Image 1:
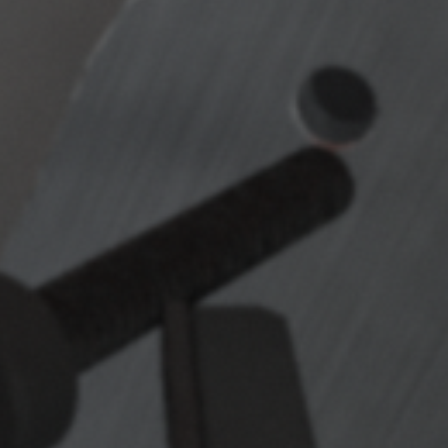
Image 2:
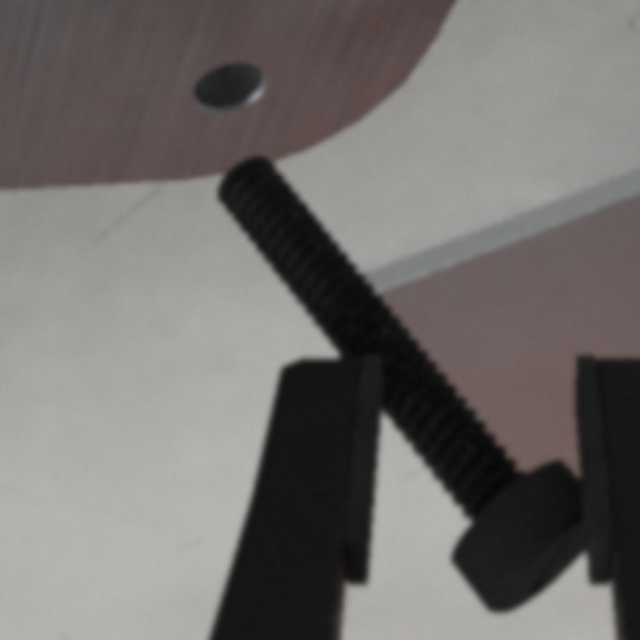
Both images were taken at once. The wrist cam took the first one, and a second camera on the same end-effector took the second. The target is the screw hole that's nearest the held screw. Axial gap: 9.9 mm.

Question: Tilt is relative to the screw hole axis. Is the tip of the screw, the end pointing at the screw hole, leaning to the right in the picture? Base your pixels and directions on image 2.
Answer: No
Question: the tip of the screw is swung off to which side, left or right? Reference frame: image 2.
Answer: left
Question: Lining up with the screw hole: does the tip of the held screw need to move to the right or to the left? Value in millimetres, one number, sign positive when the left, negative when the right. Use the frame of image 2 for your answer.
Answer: -1
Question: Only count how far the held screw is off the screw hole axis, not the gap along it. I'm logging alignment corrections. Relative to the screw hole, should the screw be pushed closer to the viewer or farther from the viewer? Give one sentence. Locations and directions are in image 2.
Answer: It should be pushed farther from the viewer.
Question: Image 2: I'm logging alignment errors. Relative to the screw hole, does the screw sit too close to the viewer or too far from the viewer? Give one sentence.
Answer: It sits too close to the viewer.
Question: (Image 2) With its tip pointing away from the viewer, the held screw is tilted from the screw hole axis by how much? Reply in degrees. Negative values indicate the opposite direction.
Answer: -1
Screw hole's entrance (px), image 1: (335, 107)
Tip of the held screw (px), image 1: (322, 181)
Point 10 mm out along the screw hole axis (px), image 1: (304, 154)
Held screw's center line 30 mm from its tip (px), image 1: (26, 348)
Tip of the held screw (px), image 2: (243, 178)
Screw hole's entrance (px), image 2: (229, 88)
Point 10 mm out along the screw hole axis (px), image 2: (261, 186)
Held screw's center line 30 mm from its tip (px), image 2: (489, 488)
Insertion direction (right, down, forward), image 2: [-0.35, -0.72, 0.60]
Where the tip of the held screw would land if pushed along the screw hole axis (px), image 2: (212, 80)
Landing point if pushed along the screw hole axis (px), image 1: (351, 132)
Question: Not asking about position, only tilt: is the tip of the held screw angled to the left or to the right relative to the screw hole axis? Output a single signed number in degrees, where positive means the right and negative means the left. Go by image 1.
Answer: 18
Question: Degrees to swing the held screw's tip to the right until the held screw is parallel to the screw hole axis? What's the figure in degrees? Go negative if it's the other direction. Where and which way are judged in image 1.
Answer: -18
